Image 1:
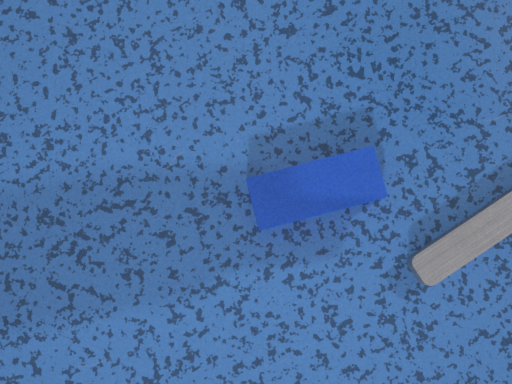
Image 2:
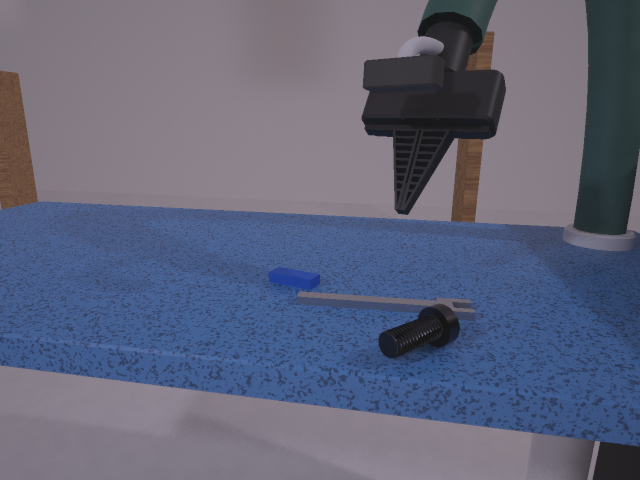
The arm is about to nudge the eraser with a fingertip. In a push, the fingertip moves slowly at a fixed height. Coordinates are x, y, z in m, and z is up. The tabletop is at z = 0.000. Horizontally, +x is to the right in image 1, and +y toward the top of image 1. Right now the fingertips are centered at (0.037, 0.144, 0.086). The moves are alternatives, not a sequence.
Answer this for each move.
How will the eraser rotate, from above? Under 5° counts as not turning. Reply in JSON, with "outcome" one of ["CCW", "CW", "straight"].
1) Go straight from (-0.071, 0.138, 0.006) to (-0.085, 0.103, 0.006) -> {"outcome": "CCW"}
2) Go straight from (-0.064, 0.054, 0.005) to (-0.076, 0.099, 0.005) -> {"outcome": "CW"}
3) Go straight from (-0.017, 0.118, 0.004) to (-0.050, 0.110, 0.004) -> {"outcome": "straight"}
